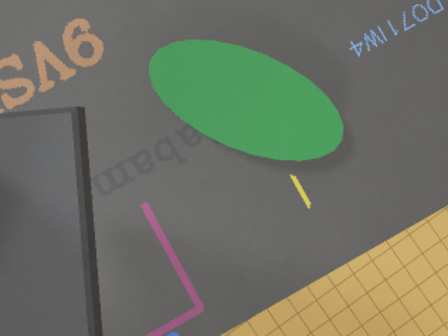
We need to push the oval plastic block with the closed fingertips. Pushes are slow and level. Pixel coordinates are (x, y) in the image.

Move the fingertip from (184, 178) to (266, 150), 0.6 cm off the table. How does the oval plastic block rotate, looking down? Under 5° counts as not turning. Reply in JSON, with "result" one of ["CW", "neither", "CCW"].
{"result": "CCW"}
